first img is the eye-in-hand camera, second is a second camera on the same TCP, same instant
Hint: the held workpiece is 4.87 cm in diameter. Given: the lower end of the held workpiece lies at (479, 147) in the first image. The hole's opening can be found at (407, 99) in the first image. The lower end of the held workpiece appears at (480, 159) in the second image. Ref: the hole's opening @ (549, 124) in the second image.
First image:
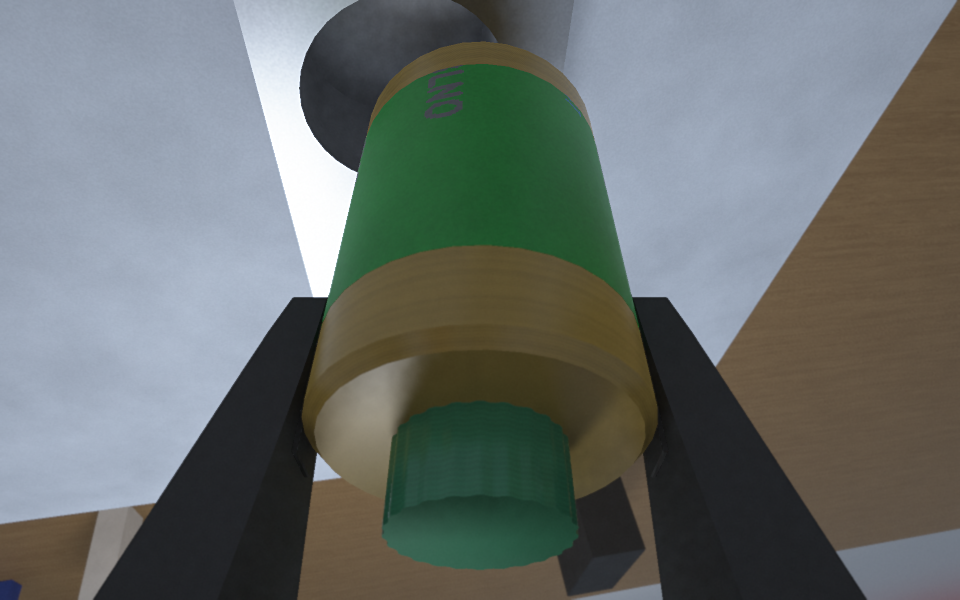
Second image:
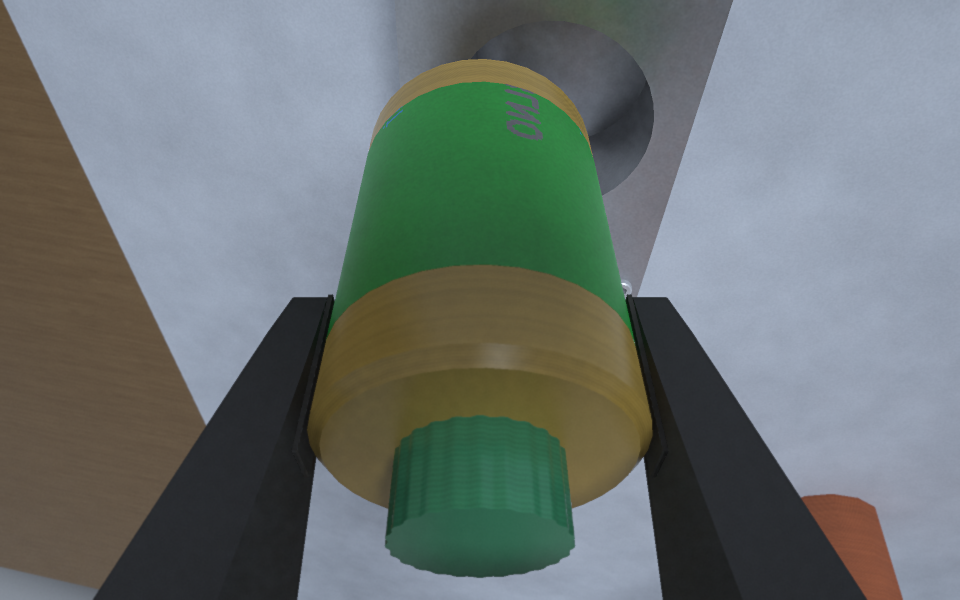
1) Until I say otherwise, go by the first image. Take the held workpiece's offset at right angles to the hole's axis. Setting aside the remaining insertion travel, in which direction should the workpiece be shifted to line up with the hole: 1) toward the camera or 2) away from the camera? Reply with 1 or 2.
1
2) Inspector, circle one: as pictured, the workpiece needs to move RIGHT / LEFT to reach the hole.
Left
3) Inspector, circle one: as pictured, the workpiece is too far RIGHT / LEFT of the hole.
Right
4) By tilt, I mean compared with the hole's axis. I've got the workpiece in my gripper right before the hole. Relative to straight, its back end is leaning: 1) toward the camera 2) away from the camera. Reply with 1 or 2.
1
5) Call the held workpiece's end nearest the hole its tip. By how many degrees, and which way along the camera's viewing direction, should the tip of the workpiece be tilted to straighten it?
4° toward the camera
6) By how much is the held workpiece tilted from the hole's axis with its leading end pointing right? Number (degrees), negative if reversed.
10
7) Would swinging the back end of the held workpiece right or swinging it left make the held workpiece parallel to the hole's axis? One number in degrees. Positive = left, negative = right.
-10
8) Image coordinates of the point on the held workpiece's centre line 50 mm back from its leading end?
(479, 318)
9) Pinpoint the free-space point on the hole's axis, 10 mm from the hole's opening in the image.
(412, 122)
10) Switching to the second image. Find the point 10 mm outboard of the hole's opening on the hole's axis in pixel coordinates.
(545, 145)
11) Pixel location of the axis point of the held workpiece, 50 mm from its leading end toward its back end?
(480, 331)
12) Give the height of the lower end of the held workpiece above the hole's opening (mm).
21 mm
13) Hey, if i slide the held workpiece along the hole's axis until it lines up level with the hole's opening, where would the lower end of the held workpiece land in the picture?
(494, 115)
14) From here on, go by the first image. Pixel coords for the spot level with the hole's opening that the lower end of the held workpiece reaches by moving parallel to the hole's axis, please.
(464, 97)
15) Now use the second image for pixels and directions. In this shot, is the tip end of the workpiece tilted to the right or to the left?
It's tilted to the left.
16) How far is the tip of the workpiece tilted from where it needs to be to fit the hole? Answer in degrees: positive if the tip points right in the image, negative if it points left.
-11°
